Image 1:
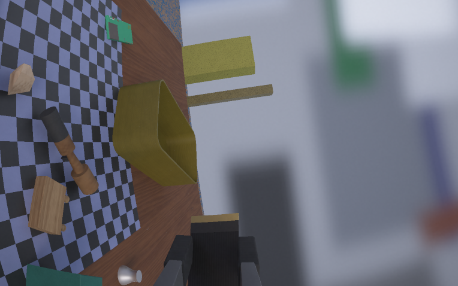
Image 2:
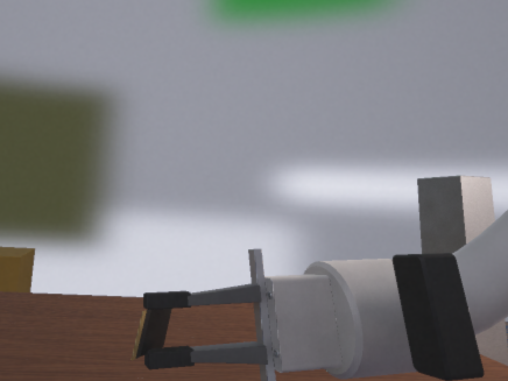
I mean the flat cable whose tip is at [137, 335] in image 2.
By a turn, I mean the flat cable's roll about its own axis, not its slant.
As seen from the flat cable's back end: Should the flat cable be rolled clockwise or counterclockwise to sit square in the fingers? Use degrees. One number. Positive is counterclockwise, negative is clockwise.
-17.4
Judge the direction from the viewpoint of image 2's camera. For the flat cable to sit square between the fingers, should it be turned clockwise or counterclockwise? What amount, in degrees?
counterclockwise, 17.4 degrees
